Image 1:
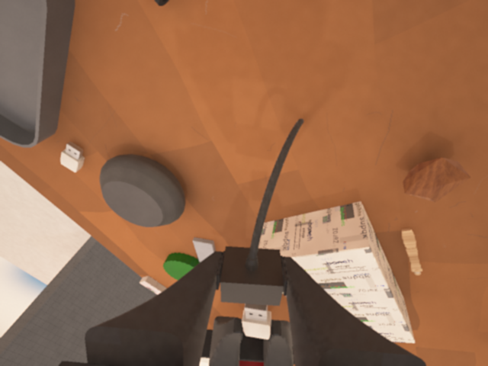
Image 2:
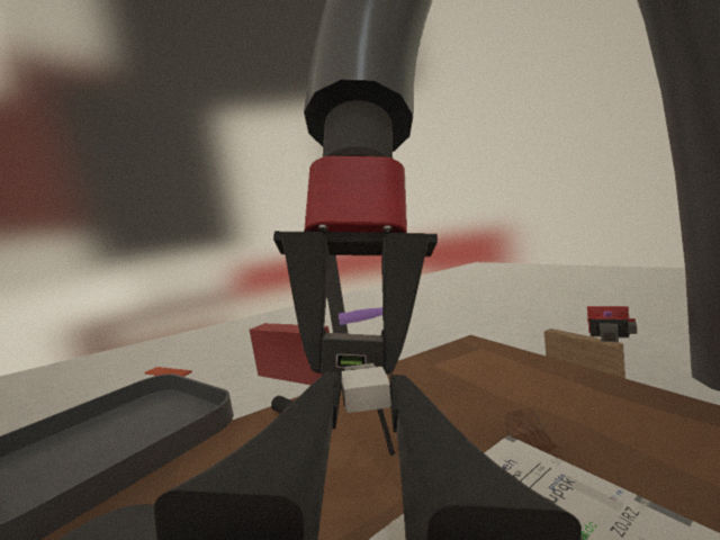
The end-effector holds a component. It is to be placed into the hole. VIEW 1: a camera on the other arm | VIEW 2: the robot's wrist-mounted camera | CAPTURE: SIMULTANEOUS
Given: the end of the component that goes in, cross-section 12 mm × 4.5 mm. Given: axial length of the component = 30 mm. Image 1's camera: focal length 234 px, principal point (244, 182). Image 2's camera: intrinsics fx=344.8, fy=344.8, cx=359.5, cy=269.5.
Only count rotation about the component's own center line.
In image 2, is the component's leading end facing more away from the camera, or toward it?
Away
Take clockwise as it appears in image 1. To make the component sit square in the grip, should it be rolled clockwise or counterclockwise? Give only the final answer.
Counterclockwise
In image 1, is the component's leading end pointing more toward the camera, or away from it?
Toward
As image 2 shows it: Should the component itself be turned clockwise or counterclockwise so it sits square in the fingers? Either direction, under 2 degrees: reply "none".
Clockwise
